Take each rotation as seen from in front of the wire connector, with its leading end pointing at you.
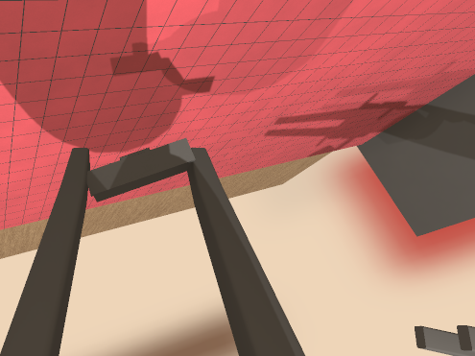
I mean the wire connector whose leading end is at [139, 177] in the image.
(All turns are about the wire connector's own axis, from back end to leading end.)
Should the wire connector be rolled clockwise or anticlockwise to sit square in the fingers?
Anticlockwise
